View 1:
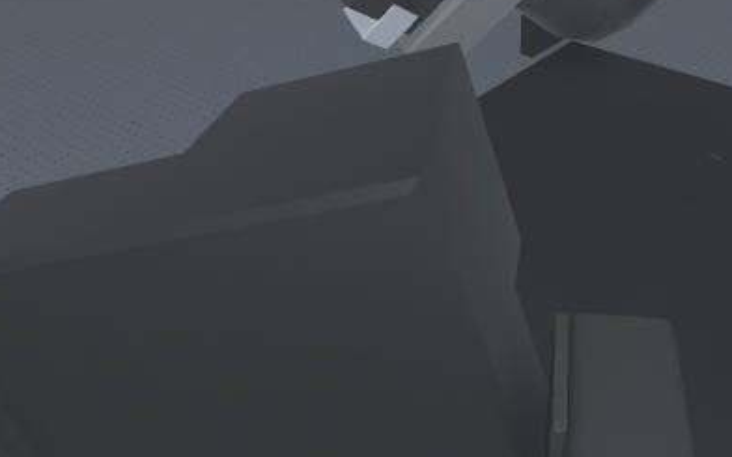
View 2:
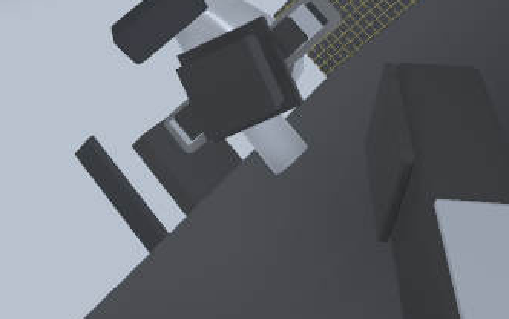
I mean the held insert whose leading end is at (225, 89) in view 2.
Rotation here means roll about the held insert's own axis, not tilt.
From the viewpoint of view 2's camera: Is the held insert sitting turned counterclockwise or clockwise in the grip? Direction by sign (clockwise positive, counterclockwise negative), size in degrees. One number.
17
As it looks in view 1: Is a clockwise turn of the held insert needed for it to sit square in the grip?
yes
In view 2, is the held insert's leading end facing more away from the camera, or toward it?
toward
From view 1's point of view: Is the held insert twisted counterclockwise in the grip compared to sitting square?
yes
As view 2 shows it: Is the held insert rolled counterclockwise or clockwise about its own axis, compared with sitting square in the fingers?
clockwise
